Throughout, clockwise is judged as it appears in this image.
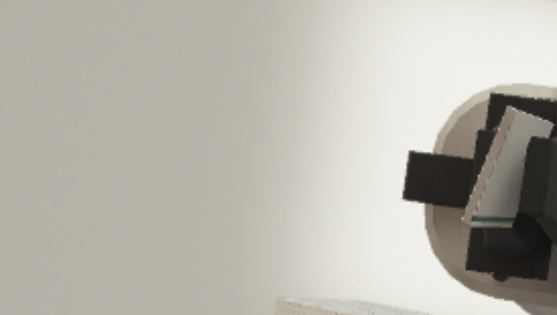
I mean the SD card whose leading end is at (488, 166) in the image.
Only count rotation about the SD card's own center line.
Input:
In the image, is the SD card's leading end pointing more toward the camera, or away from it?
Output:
Toward
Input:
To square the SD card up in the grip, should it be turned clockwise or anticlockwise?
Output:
Anticlockwise
